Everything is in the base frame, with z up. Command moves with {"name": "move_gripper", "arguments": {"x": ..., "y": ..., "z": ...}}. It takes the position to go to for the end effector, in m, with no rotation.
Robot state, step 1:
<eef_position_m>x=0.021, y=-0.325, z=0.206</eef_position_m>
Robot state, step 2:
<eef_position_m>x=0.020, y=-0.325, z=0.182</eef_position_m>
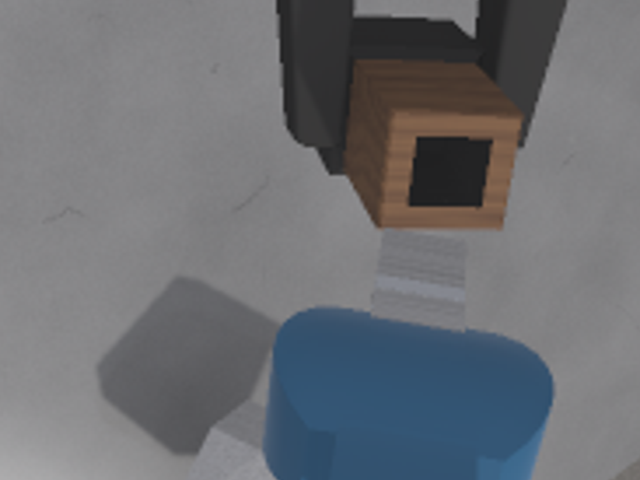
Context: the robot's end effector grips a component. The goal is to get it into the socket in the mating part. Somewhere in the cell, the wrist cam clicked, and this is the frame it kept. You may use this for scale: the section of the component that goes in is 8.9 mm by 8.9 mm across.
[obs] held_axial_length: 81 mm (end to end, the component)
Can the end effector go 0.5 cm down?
{"name": "move_gripper", "arguments": {"x": 0.020, "y": -0.325, "z": 0.177}}
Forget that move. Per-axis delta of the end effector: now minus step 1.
x=-0.001, y=0.000, z=-0.024
